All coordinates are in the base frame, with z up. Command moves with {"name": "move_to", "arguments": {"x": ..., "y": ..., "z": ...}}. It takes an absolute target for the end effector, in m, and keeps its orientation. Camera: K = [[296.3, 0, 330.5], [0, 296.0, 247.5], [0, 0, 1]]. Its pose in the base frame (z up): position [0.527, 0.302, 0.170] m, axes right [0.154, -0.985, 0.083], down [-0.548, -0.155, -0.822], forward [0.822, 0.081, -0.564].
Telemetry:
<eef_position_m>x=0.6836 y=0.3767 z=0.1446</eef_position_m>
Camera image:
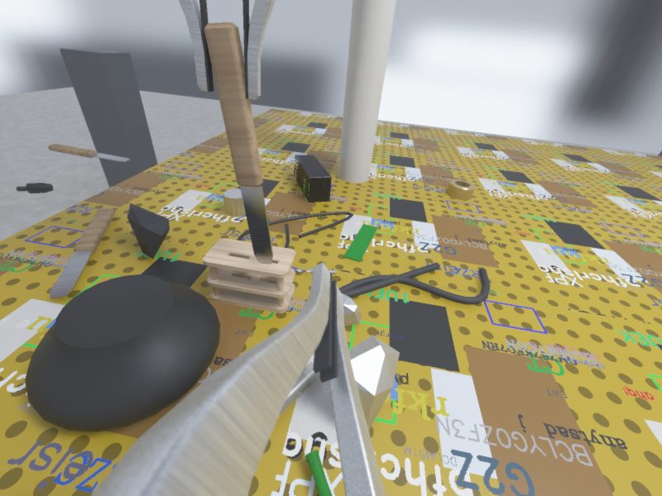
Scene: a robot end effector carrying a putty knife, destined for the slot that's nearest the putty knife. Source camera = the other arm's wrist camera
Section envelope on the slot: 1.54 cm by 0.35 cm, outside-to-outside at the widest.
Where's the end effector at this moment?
x=0.6836 y=0.3767 z=0.1446
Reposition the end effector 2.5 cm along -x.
{"name": "move_to", "arguments": {"x": 0.6586, "y": 0.3767, "z": 0.1446}}
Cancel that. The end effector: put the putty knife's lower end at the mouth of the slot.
{"name": "move_to", "arguments": {"x": 0.6888, "y": 0.3772, "z": 0.1439}}
